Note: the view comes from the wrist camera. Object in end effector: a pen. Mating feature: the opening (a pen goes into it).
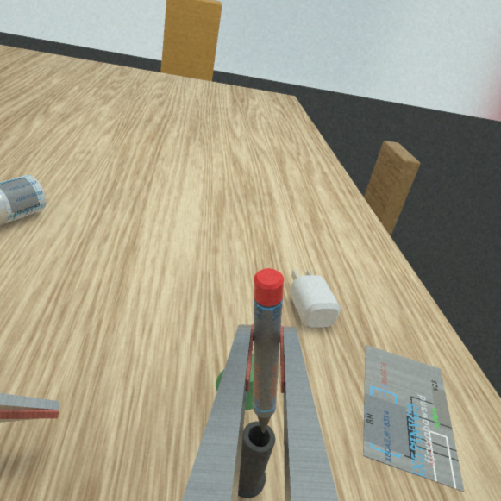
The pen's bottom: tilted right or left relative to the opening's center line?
right
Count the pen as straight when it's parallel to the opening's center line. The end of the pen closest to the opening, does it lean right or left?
It leans right.
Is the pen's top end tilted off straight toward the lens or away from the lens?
Toward the lens, 8.4 degrees.
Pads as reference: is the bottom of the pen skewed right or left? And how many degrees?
0.0°
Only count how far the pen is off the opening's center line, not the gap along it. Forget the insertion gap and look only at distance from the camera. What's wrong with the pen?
Too close to the camera.
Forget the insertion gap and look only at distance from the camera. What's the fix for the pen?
Move it away from the camera.
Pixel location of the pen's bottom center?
(263, 431)
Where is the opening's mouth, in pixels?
(259, 436)
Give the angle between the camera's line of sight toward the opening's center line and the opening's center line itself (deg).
34.7°
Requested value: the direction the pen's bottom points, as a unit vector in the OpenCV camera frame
[-0.01, 0.83, 0.56]
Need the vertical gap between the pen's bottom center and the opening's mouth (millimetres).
9 mm
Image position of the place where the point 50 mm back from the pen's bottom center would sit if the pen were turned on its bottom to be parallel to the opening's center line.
(289, 351)
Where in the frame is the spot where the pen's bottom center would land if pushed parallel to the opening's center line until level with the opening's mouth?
(259, 443)
